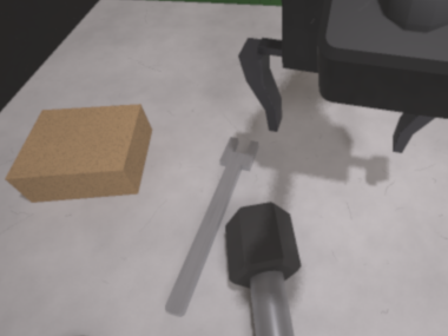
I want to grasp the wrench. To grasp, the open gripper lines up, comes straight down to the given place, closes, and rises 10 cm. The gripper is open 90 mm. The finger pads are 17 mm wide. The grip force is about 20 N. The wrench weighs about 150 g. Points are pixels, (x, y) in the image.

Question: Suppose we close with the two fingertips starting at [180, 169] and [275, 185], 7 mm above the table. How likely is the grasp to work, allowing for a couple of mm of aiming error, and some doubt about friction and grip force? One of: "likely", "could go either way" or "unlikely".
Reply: could go either way
